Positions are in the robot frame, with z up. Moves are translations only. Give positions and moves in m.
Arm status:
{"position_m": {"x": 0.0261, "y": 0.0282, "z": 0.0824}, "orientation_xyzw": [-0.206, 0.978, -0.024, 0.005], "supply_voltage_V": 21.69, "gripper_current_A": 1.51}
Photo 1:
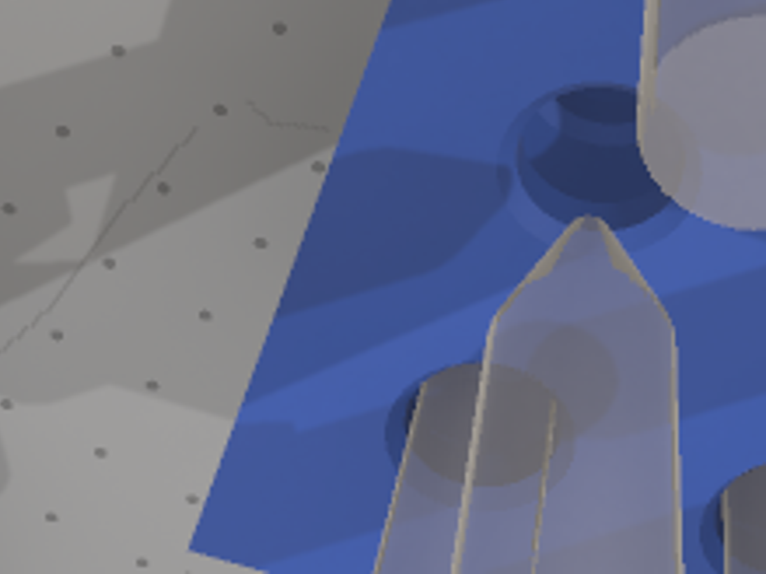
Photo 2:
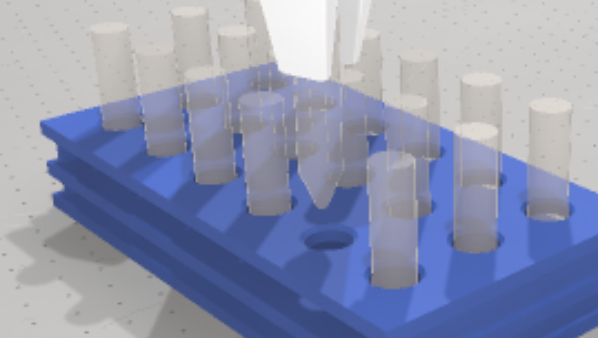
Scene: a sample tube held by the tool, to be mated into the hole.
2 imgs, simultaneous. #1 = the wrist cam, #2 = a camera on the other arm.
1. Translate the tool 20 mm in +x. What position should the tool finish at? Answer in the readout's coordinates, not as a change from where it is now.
{"x": 0.0461, "y": 0.0282, "z": 0.0824}
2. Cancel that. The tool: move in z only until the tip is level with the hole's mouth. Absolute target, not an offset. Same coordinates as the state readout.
{"x": 0.0261, "y": 0.0282, "z": 0.0730}
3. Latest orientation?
[-0.206, 0.978, -0.024, 0.005]
